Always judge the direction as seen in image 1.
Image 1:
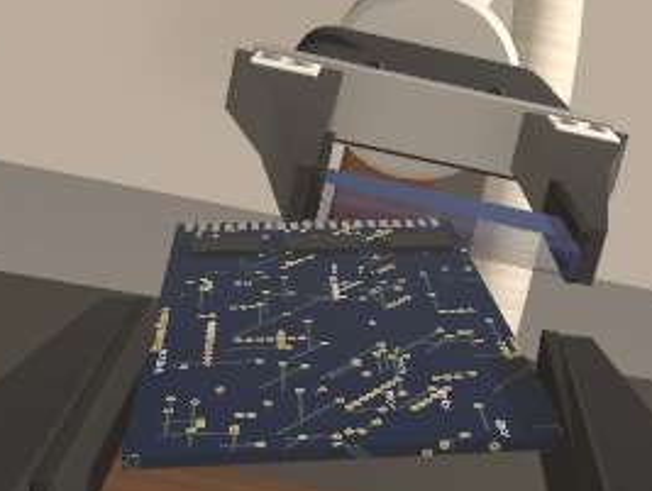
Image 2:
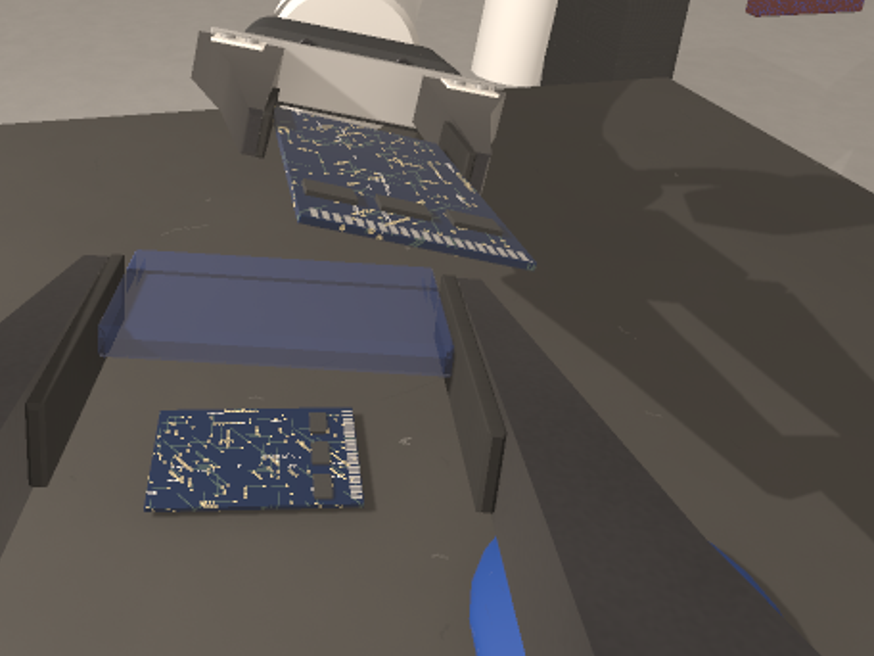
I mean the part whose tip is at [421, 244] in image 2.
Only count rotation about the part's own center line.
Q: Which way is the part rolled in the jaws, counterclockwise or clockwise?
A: Counterclockwise
